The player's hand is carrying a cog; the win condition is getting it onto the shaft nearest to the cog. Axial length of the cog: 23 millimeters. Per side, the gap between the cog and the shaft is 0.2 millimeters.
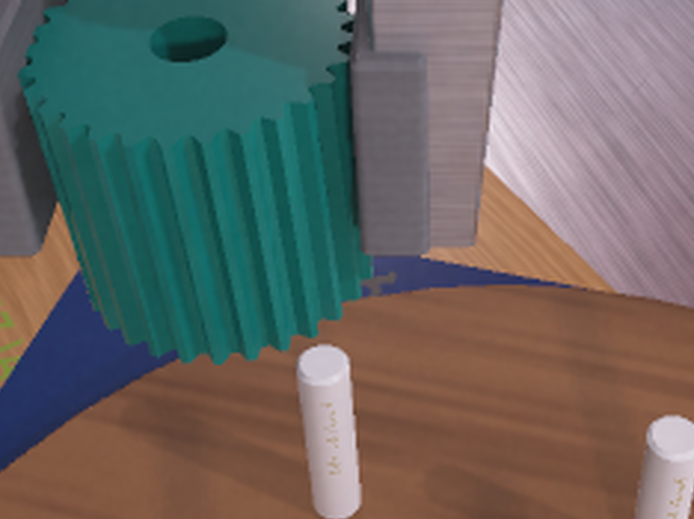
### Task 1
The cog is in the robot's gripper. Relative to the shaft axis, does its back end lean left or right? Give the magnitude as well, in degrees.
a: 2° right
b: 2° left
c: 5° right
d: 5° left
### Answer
b
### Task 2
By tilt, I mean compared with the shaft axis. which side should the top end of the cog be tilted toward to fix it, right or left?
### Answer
right
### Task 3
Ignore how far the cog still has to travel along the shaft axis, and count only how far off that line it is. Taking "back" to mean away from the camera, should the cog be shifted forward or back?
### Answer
back
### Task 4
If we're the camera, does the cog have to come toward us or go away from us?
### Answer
away from us
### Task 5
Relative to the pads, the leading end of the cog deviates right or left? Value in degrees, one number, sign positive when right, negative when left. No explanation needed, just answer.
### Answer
2
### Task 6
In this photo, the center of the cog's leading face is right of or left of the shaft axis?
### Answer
Left
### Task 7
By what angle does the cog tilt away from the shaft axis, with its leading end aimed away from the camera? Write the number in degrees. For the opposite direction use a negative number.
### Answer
0
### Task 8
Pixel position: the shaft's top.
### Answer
(322, 362)
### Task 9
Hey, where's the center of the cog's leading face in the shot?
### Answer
(233, 253)
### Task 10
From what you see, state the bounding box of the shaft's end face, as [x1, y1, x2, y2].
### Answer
[300, 346, 344, 379]
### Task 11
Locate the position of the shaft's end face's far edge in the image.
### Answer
(319, 346)
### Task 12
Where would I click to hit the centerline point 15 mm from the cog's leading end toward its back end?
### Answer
(205, 120)
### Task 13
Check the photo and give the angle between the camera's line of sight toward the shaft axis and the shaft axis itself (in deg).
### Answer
41
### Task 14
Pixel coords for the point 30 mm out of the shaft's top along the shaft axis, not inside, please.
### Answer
(297, 136)
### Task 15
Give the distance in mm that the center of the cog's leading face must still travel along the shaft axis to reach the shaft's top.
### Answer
21.8 mm
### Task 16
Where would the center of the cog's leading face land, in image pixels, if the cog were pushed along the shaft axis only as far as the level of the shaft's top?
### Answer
(259, 410)
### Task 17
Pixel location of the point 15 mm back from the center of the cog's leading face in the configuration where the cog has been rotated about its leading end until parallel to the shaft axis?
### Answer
(211, 120)
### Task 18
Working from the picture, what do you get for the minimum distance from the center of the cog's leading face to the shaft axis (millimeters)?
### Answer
8.4
